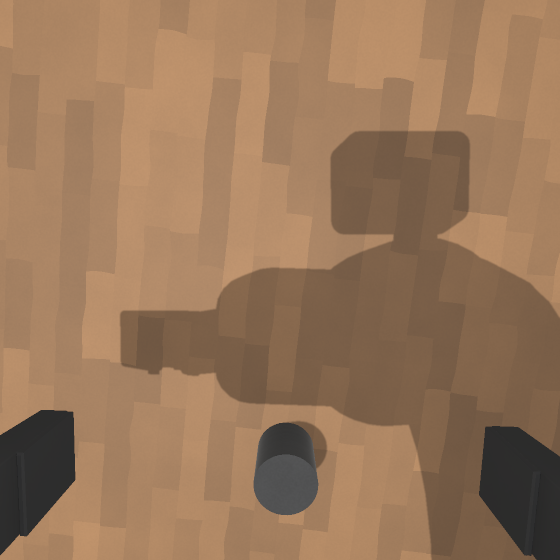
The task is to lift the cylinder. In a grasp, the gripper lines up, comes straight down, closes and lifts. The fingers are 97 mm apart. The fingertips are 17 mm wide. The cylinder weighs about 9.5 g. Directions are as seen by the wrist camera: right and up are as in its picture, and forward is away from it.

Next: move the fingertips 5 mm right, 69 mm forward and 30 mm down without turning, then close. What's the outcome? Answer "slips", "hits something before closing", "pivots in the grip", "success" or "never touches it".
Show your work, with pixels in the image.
Open fingertips: (174, 446) and (407, 455)
Their height above the table: 3 mm
Way in: clear.
The fingers overlap it by 21 mm from their tips.
Width at the pads: 23 mm
Once gripped, the pads press on it head-on.
Weight: about 9.5 g
Center of mass: (285, 465), 1 mm horizontally from the middle of where it's gripped
The pads can hold that.
Answer: success

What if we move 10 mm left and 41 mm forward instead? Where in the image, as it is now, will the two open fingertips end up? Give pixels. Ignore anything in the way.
(108, 395) and (390, 405)

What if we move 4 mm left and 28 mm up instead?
(59, 329) and (465, 343)

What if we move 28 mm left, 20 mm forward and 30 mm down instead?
(14, 520) and (348, 533)
